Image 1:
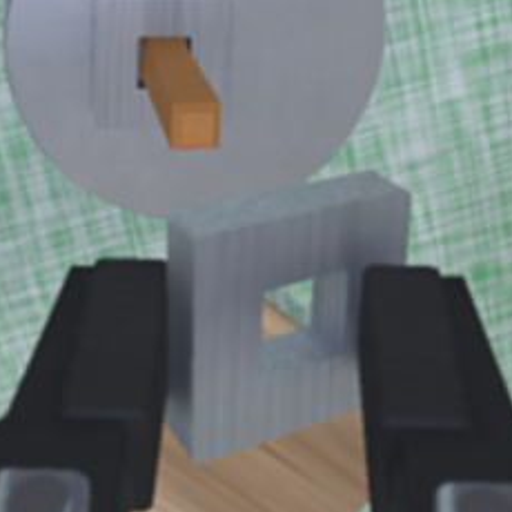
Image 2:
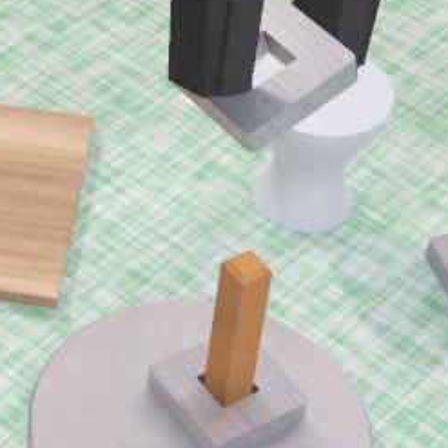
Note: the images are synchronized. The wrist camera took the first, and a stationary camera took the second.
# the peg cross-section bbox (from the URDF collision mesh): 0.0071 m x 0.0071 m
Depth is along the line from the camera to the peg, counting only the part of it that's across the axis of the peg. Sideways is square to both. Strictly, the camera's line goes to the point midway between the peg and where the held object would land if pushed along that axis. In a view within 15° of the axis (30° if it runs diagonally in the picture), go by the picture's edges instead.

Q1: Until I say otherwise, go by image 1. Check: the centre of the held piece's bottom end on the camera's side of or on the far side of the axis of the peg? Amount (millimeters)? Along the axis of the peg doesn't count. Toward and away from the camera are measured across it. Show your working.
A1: Image 1: leading end at [272, 295], peg at [197, 129]
Image 2: leading end at [264, 80], peg at [247, 263]
Let g be the gap along the axis, d the offset away from image 1's camera, and s the offset to the right in image 1
s ≈ -0.7 mm
In image 1 it looks 18.6 mm out along the axis: 0.36 g + 0.93 d + 0.01 s = 18.6
In image 2 it looks 32.4 mm out along the axis: 0.7 g + 0.25 d - 0.67 s = 32.4
Solving: g = 44.6 mm, d = 2.7 mm
Answer: 2.7 mm to the far side
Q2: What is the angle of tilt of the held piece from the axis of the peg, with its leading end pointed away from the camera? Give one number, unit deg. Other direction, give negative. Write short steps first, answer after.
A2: Leading end at [272, 295]
10 mm back along its center line: [327, 345]
If it were straight, that would be at [298, 347]
The difference has a component of 14.1 px away from the camera
At about 9.15 px/mm, that's 14.1 / 9.15 = 1.5 mm
Its back end leans asin(1.5 / 10) = 9° that way, so its leading end points towards the camera
Answer: -9
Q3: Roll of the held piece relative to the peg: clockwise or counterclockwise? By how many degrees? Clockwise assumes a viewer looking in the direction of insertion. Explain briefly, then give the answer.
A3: Across its leading end, its midline runs from [165, 324] to [369, 270]
Matched to the peg, that would run from [165, 321] to [368, 273]
So it's rolled about 2° counterclockwise
Answer: 2° counterclockwise
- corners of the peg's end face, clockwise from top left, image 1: [182, 114], [214, 113], [212, 144], [180, 144]
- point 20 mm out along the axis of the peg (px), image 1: [223, 181]
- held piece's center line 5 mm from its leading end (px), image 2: [260, 62]
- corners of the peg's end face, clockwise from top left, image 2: [230, 259], [250, 251], [264, 266], [244, 274]
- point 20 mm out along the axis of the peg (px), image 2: [259, 188]
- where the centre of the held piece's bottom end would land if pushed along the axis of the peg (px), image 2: [237, 255]
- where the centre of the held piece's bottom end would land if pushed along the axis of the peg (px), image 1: [200, 146]
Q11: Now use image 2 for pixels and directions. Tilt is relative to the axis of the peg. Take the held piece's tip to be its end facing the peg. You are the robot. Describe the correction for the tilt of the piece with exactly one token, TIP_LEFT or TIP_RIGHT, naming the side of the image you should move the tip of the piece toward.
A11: TIP_LEFT
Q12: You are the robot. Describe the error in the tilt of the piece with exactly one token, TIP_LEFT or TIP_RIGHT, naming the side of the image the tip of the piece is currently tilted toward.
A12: TIP_RIGHT
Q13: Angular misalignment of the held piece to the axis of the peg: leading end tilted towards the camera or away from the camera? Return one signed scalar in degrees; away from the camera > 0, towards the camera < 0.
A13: +11
